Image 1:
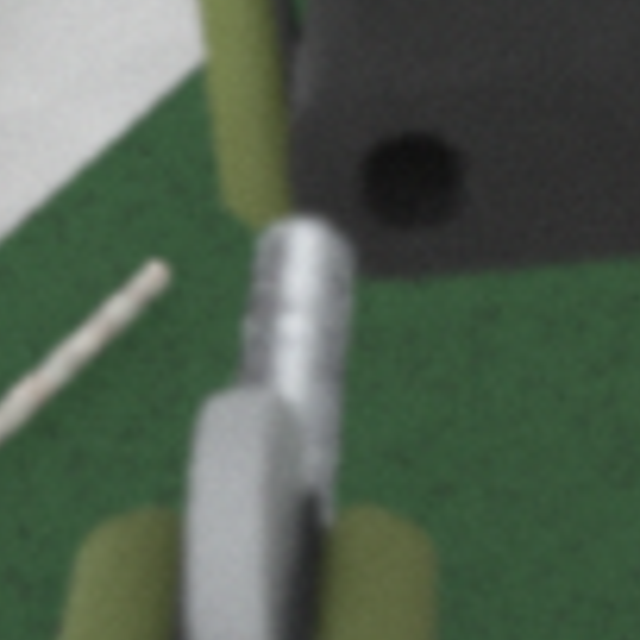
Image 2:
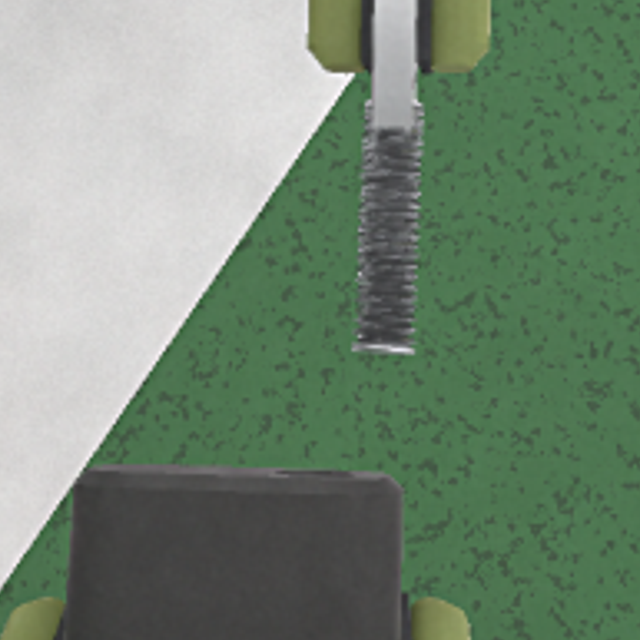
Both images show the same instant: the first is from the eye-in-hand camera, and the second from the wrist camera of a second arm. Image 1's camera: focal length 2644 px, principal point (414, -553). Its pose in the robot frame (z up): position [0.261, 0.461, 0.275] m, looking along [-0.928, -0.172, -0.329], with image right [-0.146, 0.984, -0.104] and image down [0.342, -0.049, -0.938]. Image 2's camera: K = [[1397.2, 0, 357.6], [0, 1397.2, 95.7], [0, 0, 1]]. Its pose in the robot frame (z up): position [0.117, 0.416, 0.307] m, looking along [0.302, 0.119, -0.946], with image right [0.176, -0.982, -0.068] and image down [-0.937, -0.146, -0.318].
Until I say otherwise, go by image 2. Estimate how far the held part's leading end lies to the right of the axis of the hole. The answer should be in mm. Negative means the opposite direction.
6.0
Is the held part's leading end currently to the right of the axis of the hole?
Yes
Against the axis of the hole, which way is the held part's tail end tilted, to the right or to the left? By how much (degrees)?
Right, 1°
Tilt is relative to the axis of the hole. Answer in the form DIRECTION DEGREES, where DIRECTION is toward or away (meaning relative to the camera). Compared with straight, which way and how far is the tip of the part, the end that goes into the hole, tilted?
toward 3
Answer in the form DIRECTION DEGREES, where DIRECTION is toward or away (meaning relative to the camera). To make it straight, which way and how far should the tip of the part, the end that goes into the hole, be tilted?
away 3
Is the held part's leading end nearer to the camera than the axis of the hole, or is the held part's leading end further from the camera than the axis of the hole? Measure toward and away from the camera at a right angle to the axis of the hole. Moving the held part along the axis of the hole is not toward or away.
Nearer
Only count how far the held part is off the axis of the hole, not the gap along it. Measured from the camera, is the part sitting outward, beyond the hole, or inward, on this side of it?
Inward
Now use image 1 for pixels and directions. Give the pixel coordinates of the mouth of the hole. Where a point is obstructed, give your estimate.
(414, 183)
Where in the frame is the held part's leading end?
(304, 261)
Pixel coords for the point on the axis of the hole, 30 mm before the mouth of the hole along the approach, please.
(404, 467)
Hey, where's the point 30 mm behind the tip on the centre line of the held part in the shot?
(261, 612)
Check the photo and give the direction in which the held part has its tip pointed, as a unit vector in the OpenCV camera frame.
[0.03, -0.26, 0.96]
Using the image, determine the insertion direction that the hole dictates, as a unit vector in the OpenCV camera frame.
[0.02, -0.22, 0.98]
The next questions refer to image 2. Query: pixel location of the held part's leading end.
(383, 352)
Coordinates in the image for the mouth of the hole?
(313, 473)
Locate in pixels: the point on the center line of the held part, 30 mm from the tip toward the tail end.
(397, 35)
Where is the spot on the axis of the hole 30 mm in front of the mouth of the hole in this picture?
(324, 145)
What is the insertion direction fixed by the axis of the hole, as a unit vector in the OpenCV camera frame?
[-0.03, 0.98, -0.20]
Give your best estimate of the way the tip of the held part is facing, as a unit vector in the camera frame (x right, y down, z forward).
[-0.05, 0.97, -0.25]
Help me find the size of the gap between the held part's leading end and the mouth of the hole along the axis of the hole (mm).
10.8 mm
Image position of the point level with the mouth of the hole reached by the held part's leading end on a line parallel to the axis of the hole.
(380, 476)
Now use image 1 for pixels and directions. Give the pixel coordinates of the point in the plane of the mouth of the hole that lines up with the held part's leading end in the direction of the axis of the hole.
(314, 171)
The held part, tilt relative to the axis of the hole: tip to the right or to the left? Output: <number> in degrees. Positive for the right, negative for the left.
1
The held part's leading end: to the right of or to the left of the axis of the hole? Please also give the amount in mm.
Left, 6.3 mm
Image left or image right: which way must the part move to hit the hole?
Image right
